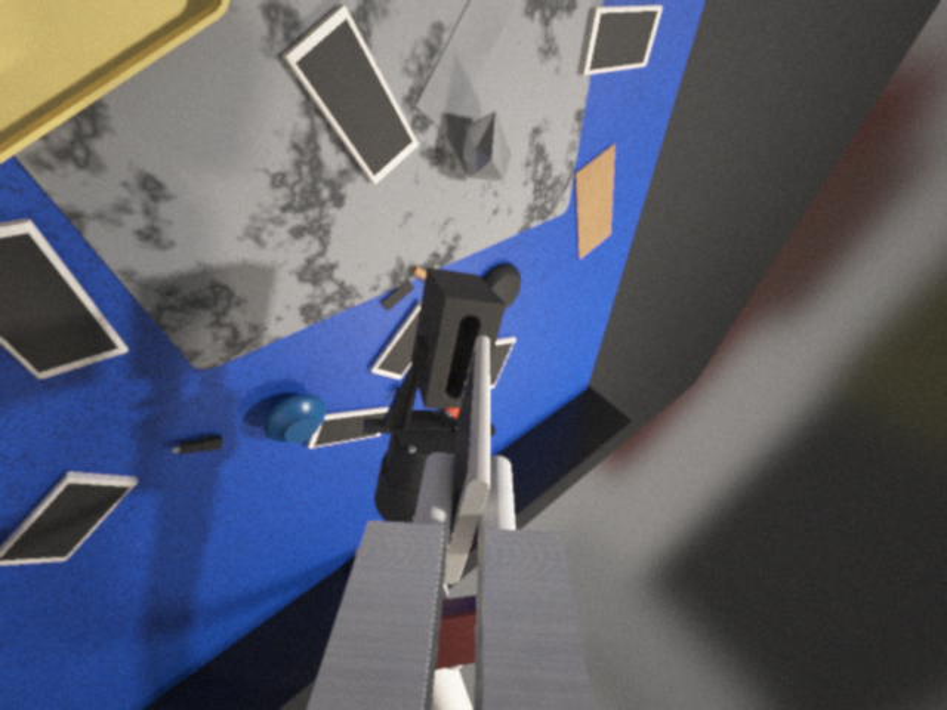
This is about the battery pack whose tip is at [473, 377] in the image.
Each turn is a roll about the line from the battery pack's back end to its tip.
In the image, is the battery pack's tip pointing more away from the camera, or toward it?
away
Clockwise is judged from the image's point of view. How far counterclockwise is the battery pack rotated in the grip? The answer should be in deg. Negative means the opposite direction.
-10
